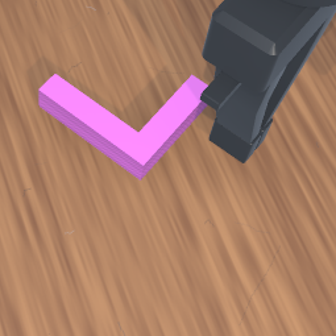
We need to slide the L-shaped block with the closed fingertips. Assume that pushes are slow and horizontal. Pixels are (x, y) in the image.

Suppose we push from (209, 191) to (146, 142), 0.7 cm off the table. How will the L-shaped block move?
It slides along with almost no turn.
